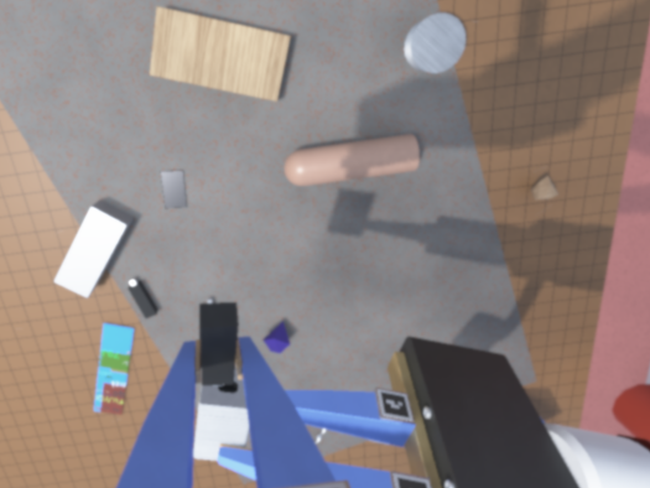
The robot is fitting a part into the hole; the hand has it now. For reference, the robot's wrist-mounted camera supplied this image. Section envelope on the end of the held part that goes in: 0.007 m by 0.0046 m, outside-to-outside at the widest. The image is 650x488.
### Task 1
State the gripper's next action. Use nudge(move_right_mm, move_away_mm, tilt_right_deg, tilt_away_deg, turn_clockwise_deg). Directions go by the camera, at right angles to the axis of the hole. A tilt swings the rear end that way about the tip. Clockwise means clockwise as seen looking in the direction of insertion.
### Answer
nudge(4.7, 7.5, 3, 10, 8)

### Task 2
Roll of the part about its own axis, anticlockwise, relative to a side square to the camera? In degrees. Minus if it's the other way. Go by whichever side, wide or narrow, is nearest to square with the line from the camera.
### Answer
3

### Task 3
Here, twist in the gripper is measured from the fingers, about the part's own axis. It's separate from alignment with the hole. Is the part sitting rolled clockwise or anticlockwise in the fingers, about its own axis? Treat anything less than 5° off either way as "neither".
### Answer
neither
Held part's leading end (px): (217, 380)
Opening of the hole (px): (228, 386)
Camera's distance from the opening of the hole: 18.5 cm
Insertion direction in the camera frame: [-0.14, 0.85, 0.50]
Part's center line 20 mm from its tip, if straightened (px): (222, 344)
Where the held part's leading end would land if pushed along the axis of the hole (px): (214, 400)
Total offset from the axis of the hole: 8.9 mm
